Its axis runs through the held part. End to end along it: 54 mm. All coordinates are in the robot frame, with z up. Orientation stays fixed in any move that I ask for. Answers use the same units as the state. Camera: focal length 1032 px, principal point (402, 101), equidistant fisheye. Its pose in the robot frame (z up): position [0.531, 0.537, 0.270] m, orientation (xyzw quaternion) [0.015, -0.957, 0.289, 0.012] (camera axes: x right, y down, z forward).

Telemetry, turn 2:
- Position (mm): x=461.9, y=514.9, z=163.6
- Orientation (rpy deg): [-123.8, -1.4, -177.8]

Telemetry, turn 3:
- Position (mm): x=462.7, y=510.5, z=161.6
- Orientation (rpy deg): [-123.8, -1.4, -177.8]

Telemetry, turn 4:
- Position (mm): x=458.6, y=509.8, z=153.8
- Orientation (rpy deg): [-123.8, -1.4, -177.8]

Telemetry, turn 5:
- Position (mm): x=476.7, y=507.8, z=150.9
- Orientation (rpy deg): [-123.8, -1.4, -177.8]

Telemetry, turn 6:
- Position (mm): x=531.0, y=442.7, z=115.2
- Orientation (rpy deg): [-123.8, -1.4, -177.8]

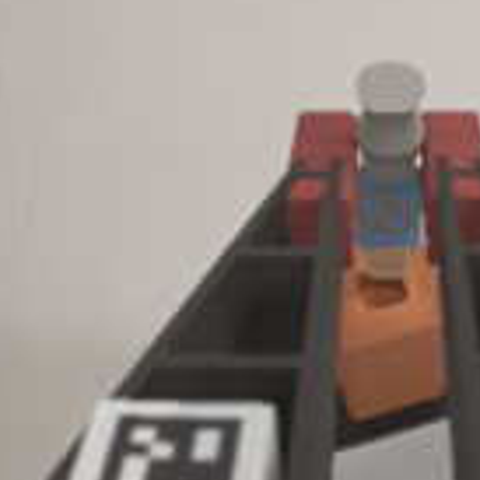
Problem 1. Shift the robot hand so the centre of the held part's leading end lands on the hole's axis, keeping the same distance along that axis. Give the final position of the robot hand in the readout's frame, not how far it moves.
x=532.3, y=442.8, z=115.2

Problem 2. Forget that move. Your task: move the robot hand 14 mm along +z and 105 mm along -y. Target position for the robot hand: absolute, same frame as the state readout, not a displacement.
x=531.0, y=337.7, z=129.2

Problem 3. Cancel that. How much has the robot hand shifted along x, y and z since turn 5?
x=54.3, y=-65.1, z=-35.7
